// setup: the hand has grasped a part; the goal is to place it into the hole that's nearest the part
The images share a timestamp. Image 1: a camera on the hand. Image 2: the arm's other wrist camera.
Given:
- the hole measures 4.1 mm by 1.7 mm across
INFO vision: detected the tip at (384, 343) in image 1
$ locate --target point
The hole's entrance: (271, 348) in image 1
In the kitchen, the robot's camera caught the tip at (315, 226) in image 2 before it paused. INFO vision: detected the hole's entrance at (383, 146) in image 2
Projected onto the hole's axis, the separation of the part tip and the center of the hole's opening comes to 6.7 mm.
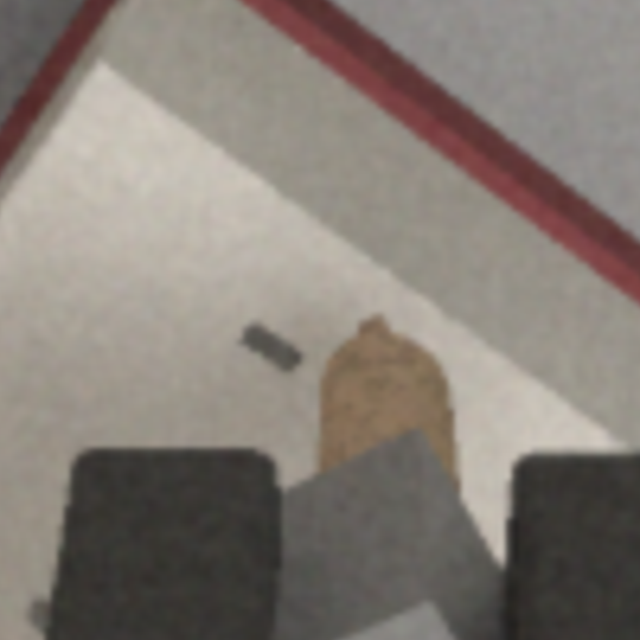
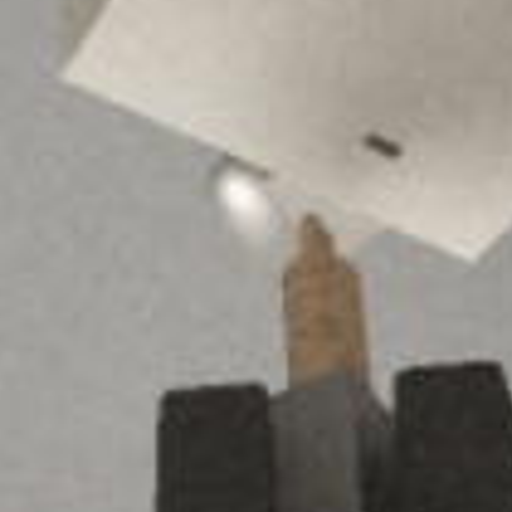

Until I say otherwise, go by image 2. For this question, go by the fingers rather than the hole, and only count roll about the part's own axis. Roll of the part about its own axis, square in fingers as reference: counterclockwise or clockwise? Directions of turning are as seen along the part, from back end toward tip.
counterclockwise

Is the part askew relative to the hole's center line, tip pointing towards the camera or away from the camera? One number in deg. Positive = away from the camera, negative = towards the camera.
2

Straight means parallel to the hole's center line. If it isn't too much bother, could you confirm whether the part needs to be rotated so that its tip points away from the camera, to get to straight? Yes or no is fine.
No

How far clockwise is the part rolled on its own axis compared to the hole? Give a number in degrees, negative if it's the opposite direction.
25

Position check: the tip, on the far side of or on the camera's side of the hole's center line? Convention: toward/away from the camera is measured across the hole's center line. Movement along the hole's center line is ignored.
far side

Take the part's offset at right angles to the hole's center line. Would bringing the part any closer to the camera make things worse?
No

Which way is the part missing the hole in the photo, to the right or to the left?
It's missing it to the left.
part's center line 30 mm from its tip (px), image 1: (392, 610)
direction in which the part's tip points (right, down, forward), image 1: [-0.01, -0.55, 0.84]
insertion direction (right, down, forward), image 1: [0.00, -0.53, 0.85]
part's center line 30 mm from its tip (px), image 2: (338, 474)
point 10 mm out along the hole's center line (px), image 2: (394, 220)
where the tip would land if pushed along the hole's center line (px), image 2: (310, 177)
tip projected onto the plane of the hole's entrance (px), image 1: (384, 302)

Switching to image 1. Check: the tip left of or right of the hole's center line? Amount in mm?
right, 7.0 mm

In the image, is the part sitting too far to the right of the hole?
Yes
